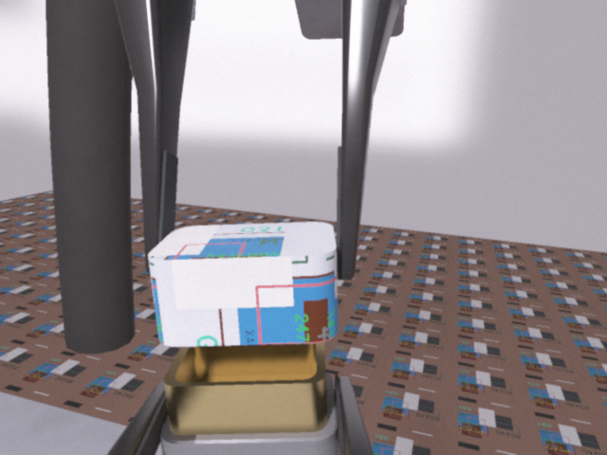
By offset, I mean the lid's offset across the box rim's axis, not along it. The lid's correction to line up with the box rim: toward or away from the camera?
Toward

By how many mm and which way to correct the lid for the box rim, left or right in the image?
1.9 mm left

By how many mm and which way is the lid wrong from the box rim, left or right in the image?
1.9 mm right

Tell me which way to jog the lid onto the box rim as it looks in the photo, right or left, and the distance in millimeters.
Left, 1.9 millimeters

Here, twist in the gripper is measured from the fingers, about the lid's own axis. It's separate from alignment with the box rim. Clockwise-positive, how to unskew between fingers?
+8°
